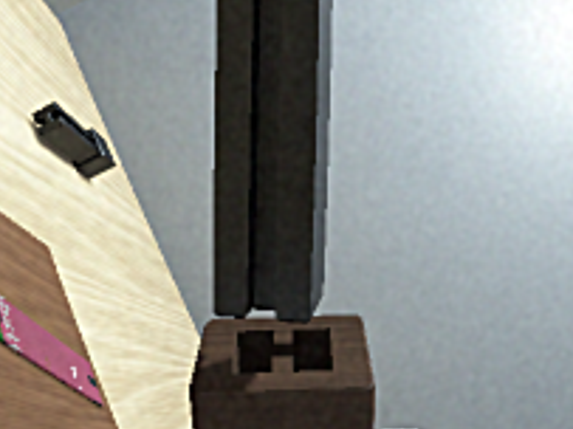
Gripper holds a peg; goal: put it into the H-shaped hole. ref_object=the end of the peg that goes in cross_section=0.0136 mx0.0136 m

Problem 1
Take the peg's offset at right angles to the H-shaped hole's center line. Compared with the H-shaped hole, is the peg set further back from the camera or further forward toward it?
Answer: Further forward
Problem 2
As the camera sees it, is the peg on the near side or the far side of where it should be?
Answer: the near side
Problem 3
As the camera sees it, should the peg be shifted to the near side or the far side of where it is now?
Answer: the far side
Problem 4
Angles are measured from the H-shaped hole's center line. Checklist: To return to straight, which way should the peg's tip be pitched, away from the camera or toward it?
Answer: The tip should be pitched 6° away from the camera.
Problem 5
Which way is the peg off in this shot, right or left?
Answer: It's off to the left.
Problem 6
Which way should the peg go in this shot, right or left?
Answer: It should go right.
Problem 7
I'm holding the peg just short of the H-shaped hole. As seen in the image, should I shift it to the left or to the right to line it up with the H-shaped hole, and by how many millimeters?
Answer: To the right, 1.5 mm
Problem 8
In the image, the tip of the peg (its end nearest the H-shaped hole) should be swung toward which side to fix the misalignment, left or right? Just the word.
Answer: right
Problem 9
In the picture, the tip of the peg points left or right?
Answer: left
